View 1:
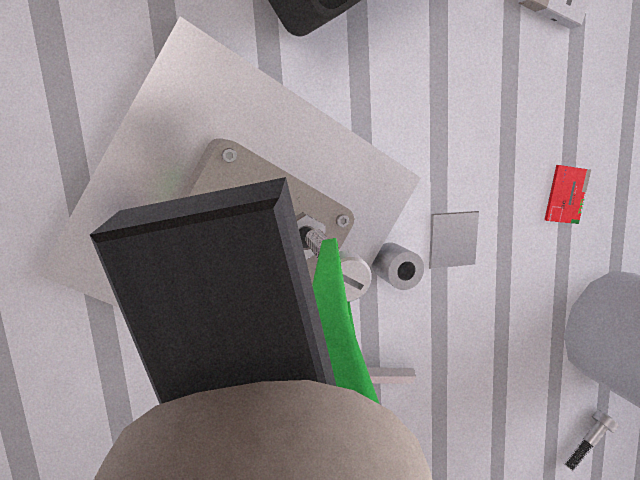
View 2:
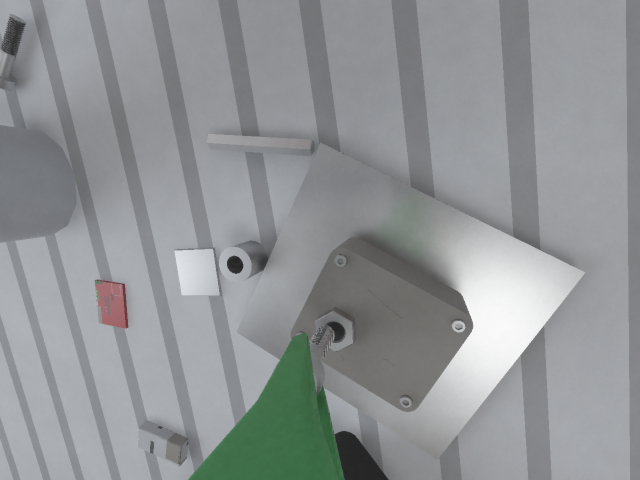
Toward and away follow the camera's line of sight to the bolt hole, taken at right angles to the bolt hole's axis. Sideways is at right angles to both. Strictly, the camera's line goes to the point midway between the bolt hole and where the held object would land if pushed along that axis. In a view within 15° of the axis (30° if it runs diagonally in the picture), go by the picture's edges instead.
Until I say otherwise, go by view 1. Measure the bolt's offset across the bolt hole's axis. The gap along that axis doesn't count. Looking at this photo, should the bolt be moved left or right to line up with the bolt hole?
It should be moved left.
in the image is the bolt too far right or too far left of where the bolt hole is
too far right
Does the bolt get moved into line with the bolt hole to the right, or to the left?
left
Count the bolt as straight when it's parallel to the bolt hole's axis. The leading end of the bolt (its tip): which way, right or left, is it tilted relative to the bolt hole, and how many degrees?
Right, 3.1°
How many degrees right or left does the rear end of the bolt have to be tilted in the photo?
3.1° right.
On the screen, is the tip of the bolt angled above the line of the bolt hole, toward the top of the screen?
Yes
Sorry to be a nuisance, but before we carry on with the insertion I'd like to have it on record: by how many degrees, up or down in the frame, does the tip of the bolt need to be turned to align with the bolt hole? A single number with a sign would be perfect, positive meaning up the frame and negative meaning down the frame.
-5.2°
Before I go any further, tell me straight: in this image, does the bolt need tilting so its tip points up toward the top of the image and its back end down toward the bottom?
No
